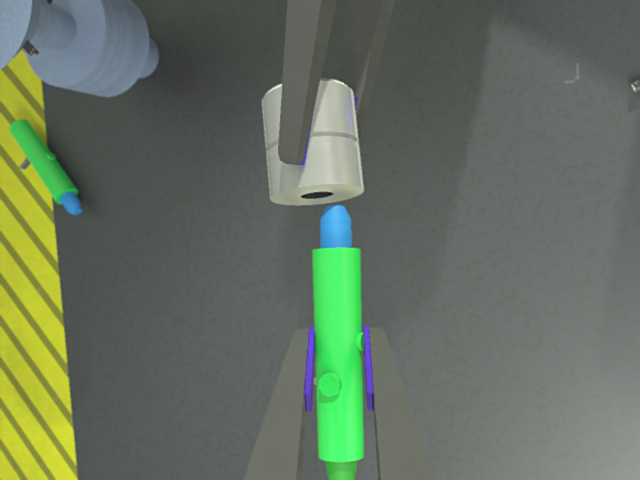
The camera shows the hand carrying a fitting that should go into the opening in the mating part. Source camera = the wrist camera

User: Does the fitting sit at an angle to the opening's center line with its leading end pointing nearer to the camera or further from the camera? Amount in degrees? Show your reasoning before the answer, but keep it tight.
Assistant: Leading end at (335, 206)
50 mm back along its center line: (340, 441)
If it were straight, that would be at (358, 441)
The difference has a component of 1.0 px further from the camera
At about 0.88 px/mm, that's 1.0 / 0.88 = 1.1 mm
Its back end leans asin(1.1 / 50) = 1° that way, so its leading end points nearer to the camera
Answer: Nearer, 1 degree
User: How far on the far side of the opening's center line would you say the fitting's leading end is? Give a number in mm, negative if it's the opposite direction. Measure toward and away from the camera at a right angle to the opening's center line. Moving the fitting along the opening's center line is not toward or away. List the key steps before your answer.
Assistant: Leading end at (335, 206), opening at (317, 195)
Gap along the axis ≈ 3.9 mm
Pushed straight in, it lands at (333, 189)
Its miss has a component of 4.0 px nearer to the camera
Scale that way ≈ 0.93 px/mm
Offset = 4.0 / 0.93 = 4.3 mm
Answer: -4.3
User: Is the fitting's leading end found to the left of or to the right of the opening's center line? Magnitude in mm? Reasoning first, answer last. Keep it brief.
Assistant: Leading end at (335, 206), opening at (317, 195)
Gap along the axis ≈ 3.9 mm
Pushed straight in, it lands at (333, 189)
Its miss has a component of 16.9 px to the right
Scale that way ≈ 4.46 px/mm
Offset = 16.9 / 4.46 = 3.8 mm
Answer: Right, 3.8 mm
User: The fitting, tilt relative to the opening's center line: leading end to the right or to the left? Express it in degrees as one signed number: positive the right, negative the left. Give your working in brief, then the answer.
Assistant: Leading end at (335, 206)
50 mm back along its center line: (340, 441)
If it were straight, that would be at (358, 441)
The difference has a component of 18.1 px to the left
At about 4.76 px/mm, that's 18.1 / 4.76 = 3.8 mm
Its back end leans asin(3.8 / 50) = 4° that way, so its leading end points to the right
Answer: +4
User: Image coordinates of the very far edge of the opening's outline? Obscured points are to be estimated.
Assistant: (317, 198)
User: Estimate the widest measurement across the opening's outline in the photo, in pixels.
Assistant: 32 px
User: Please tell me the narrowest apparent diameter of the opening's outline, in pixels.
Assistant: 7 px
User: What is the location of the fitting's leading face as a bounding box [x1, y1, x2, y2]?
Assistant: [326, 205, 344, 208]
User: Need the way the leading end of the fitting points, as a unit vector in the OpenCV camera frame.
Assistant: [-0.02, -0.99, 0.11]
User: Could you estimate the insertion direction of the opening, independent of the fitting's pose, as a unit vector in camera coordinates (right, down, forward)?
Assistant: [-0.10, -0.99, 0.13]
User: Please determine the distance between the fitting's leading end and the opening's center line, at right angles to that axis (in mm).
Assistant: 5.8 mm
